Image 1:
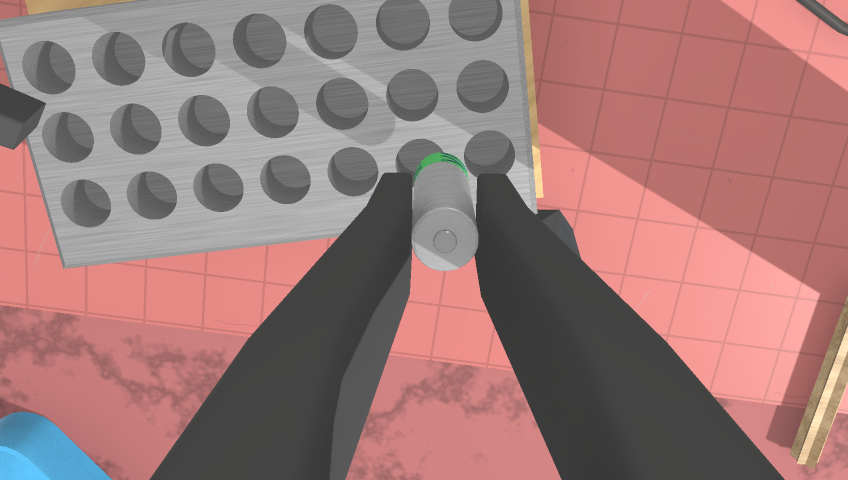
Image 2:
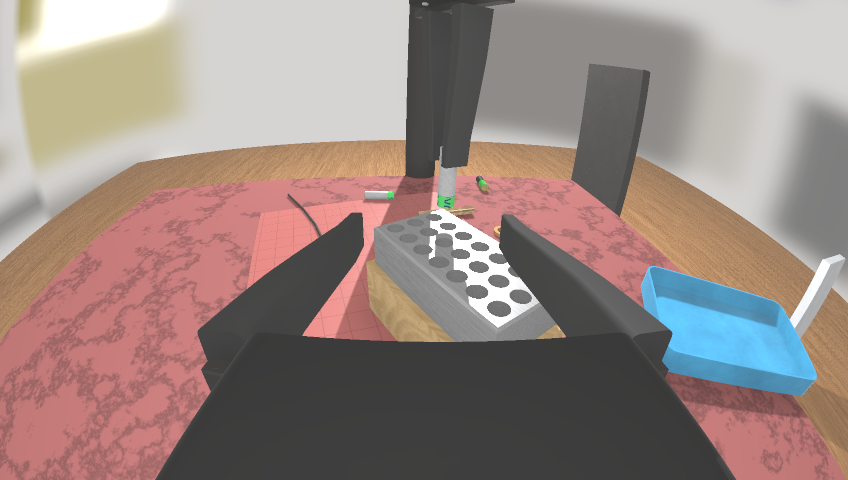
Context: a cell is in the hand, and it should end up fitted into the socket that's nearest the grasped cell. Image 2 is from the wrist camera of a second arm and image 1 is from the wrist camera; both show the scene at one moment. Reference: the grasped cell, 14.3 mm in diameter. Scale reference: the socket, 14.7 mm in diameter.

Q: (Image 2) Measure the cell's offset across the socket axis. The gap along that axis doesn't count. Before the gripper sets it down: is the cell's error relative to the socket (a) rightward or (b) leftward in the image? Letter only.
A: b
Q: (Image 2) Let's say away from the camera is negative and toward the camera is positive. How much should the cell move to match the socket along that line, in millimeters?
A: +4.5 mm
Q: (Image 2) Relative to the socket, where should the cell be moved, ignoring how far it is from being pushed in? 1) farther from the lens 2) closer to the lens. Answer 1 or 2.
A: 2
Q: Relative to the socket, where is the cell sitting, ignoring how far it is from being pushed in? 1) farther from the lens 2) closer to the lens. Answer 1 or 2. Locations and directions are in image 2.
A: 1
